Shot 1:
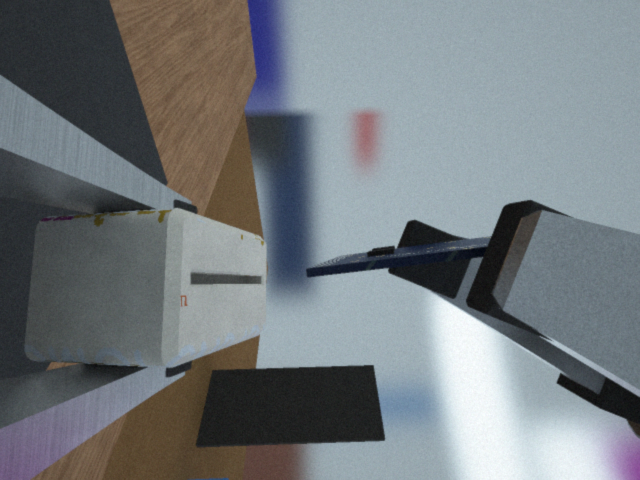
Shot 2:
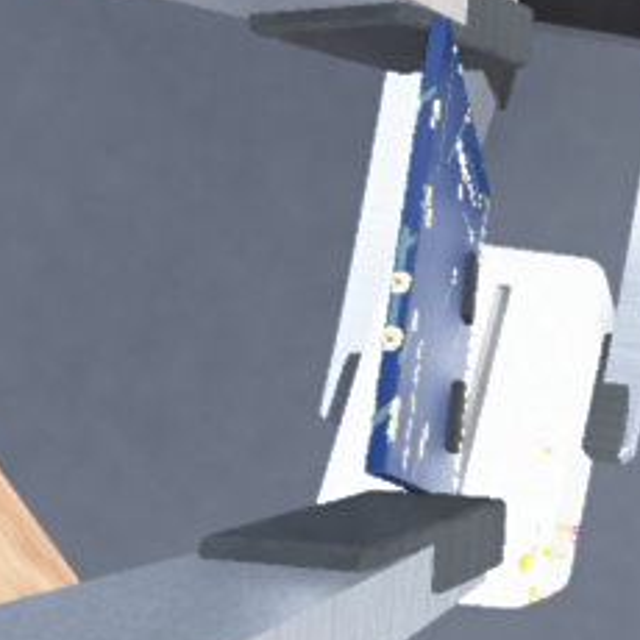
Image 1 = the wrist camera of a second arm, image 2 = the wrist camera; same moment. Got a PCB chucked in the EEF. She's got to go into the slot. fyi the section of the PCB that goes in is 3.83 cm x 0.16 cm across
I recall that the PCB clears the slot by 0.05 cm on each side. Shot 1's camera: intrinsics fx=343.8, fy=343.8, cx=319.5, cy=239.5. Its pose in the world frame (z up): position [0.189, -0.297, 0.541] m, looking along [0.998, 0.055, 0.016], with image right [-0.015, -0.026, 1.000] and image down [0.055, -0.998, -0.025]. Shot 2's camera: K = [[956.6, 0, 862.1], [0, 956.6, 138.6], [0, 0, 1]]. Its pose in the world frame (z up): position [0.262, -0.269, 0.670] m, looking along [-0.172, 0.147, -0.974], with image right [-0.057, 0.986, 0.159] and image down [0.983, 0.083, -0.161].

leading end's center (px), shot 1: [327, 264]
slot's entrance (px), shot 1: [235, 279]
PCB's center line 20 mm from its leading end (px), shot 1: [416, 253]
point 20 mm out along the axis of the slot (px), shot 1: [308, 278]
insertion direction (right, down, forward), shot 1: [-0.98, 0.04, 0.22]
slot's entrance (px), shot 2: [470, 414]
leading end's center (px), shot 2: [466, 337]
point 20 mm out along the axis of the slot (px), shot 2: [438, 394]
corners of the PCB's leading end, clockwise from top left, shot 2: [476, 190], [489, 191], [455, 502], [440, 502]
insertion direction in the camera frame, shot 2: [-0.17, 0.39, 0.91]
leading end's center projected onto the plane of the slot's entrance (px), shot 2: [503, 372]
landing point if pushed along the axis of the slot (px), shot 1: [223, 266]
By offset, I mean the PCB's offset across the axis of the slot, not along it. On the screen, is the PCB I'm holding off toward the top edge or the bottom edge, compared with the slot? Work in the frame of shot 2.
top
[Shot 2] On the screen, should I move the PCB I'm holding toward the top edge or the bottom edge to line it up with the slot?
bottom
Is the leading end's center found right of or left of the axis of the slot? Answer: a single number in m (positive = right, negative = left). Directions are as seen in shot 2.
0.0037
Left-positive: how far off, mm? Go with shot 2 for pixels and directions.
-3.7 mm
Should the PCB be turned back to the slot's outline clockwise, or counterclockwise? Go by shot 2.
clockwise
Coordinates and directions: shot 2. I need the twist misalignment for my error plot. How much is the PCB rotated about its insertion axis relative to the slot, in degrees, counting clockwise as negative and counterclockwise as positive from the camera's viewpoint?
8.0°
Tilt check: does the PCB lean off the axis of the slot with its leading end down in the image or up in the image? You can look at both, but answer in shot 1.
down
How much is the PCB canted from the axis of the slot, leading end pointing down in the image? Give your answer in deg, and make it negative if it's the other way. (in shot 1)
5.7
